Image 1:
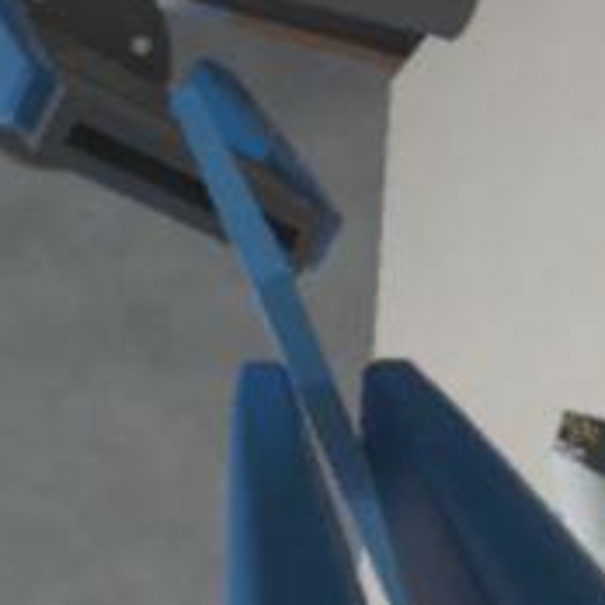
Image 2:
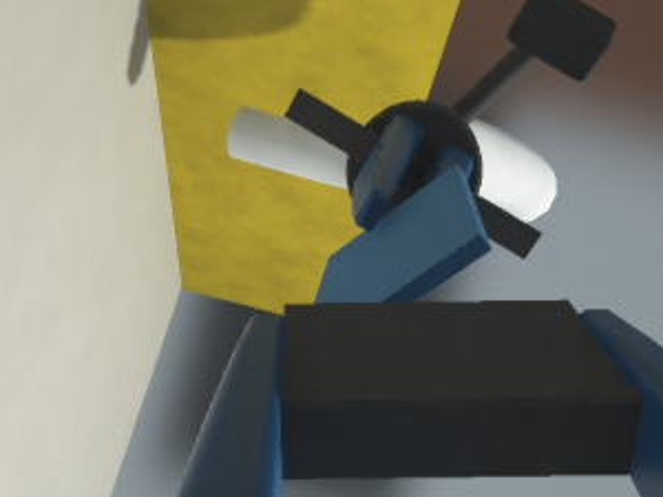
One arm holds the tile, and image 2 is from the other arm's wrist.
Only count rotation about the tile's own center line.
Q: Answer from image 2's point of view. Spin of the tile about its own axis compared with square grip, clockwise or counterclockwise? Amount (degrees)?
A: 22.9° clockwise
